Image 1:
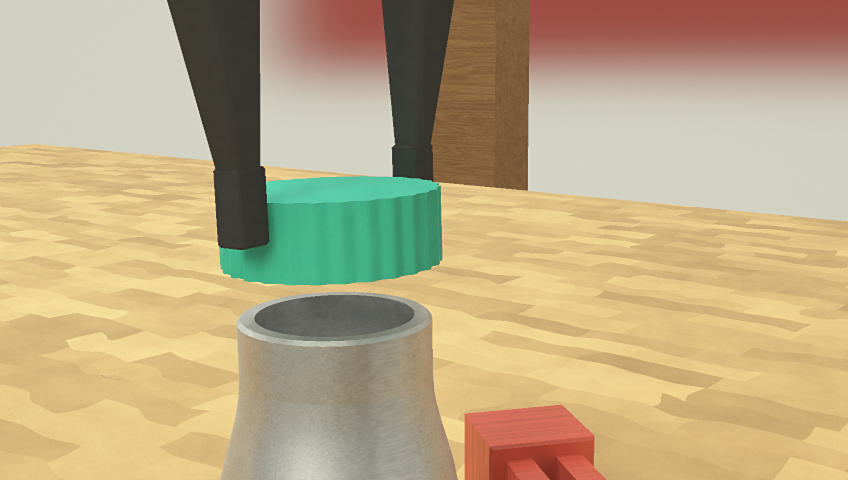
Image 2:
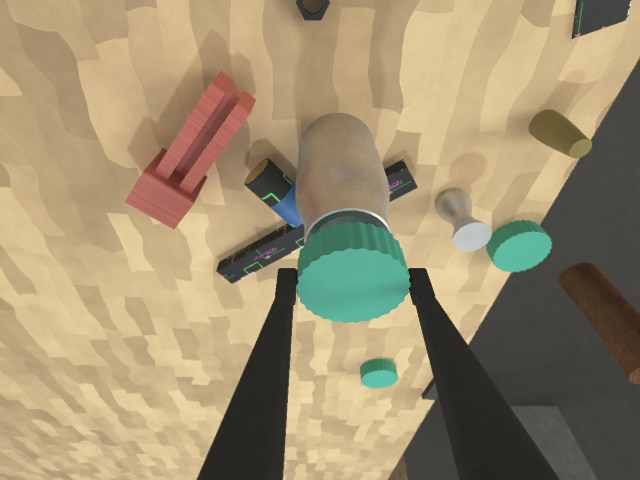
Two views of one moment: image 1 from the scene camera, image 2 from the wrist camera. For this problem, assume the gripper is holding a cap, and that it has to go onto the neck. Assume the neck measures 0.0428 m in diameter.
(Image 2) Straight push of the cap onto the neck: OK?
Yes. It's lined up and straight, so push it straight on.
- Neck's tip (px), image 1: [335, 314]
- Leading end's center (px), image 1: [332, 261]
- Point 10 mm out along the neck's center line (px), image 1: [333, 269]
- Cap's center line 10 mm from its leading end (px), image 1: [330, 216]
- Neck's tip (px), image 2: [348, 245]
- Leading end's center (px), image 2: [350, 262]
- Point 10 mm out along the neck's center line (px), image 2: [349, 259]
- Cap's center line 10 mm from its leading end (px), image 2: [351, 279]
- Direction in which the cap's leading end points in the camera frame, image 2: [0.00, -0.66, 0.75]
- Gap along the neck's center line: 11.7 mm
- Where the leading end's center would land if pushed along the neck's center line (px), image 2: [348, 245]
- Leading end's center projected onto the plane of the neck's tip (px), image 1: [333, 314]
